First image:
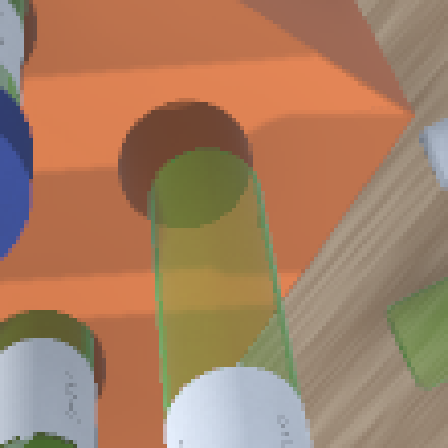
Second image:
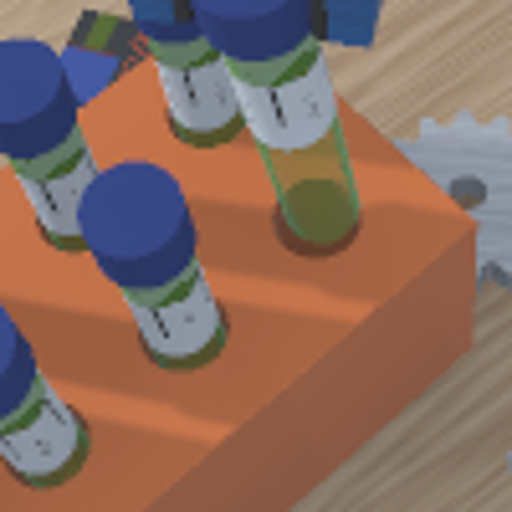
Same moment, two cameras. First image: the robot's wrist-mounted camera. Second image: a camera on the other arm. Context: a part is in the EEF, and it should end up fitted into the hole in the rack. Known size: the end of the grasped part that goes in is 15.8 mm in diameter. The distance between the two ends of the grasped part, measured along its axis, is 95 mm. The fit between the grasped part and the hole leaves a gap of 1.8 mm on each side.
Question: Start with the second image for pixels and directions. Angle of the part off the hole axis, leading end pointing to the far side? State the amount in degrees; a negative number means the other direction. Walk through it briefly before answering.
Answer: Leading end at [322, 209]
50 mm back along its center line: [288, 101]
If it were straight, that would be at [299, 75]
The difference has a component of 22.2 px to the near side
At about 4.79 px/mm, that's 22.2 / 4.79 = 4.6 mm
Its rear end leans asin(4.6 / 50) = 5° that way, so its leading end points to the far side
Answer: 5

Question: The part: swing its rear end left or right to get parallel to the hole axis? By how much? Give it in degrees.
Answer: Right, 3°
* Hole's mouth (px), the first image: [185, 164]
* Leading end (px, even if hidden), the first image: [204, 195]
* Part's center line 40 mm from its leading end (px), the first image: [230, 385]
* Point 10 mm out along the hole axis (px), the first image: [191, 196]
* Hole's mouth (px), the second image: [317, 217]
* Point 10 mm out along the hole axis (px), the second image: [313, 195]
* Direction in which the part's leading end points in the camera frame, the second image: [0.03, 0.41, 0.91]
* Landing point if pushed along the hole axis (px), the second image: [325, 225]
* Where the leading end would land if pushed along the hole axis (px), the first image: [200, 173]

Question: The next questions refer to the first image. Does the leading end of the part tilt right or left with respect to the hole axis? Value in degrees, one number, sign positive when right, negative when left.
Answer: 2

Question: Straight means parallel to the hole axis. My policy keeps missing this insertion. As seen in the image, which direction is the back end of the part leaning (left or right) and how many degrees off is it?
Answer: Left, 2 degrees
